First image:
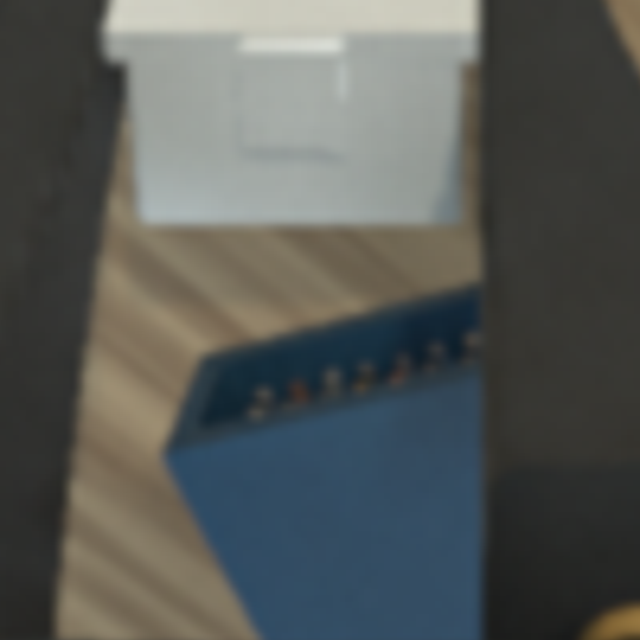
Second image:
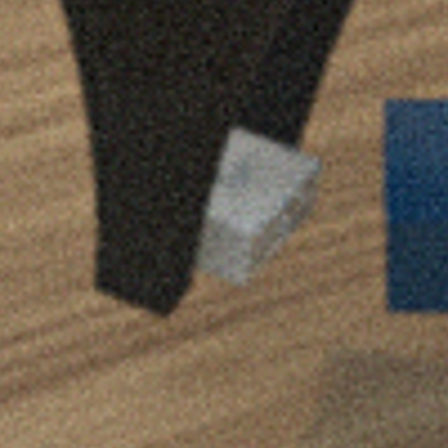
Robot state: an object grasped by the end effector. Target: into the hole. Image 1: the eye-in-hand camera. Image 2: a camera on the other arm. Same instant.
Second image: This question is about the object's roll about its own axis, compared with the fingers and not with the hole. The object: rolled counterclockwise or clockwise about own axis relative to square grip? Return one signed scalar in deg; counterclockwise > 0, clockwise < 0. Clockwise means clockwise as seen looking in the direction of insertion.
0
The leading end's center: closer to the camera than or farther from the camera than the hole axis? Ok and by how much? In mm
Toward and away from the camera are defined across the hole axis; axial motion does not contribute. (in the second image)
Farther, 2.2 mm
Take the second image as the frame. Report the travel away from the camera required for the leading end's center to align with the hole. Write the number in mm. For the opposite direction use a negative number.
-2.2
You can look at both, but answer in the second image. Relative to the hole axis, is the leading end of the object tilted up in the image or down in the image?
Down
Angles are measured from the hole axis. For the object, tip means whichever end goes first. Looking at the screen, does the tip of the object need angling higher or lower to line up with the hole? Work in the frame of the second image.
Higher
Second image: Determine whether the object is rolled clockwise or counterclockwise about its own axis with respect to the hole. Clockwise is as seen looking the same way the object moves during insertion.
Counterclockwise
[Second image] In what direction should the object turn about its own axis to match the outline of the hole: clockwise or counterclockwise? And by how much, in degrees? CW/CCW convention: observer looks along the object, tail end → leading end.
Clockwise, 5°
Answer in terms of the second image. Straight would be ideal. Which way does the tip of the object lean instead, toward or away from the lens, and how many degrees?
Toward the lens, 14°
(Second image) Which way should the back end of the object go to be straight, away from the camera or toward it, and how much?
Toward the camera, 14 degrees.
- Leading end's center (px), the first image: (304, 189)
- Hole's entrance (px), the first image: (353, 359)
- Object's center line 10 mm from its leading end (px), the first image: (297, 62)
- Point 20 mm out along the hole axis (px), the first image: (230, 95)
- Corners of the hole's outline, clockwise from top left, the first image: (221, 363), (513, 285), (499, 353), (194, 431)
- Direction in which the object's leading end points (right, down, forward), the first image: [0.00, 0.85, 0.53]
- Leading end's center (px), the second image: (285, 223)
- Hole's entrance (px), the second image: (384, 204)
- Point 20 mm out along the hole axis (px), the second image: (206, 207)
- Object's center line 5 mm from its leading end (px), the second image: (245, 208)
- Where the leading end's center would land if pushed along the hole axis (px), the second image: (384, 222)
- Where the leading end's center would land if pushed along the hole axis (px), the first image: (370, 333)
